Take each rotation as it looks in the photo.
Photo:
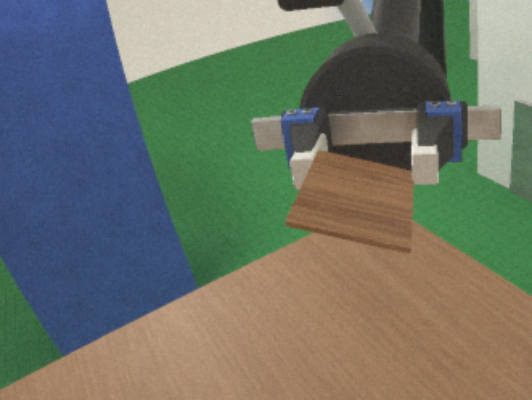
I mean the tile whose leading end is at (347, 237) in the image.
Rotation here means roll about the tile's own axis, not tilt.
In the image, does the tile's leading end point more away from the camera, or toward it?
Toward
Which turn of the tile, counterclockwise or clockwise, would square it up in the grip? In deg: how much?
Counterclockwise, 17.0 deg
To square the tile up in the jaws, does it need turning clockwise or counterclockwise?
Counterclockwise
